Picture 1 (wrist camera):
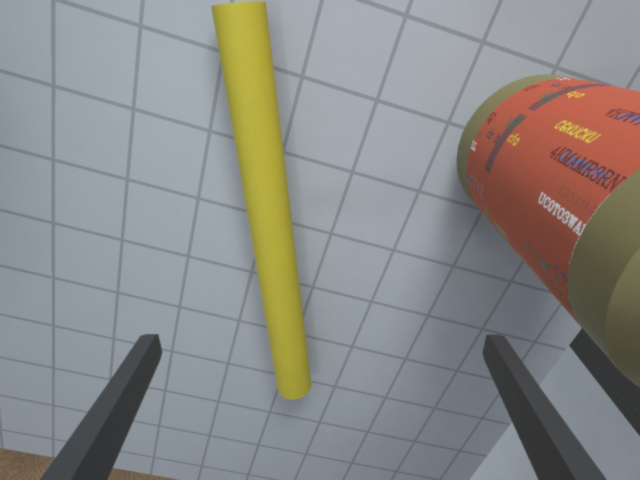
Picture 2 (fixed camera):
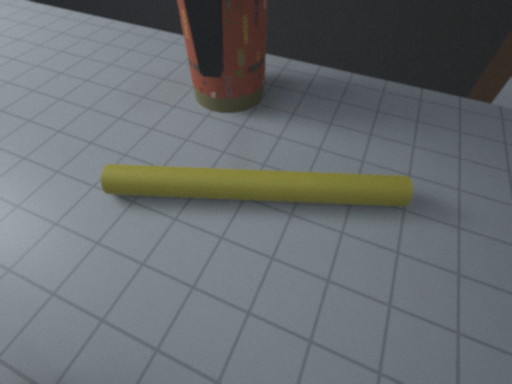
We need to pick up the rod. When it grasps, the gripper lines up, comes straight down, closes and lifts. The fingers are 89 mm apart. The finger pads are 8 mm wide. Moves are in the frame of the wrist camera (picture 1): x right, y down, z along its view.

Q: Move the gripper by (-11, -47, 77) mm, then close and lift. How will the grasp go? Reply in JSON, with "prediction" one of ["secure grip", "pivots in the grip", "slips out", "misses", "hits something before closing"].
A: {"prediction": "secure grip"}

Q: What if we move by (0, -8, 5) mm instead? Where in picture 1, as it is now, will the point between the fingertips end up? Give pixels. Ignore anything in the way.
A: (322, 309)

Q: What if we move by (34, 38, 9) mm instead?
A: (436, 462)

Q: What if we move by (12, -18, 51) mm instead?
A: (353, 265)

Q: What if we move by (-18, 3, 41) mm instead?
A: (274, 323)

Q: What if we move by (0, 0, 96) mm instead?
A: (321, 295)

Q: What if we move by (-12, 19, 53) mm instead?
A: (292, 357)

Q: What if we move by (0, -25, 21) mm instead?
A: (322, 251)

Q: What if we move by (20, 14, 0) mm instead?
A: (393, 393)
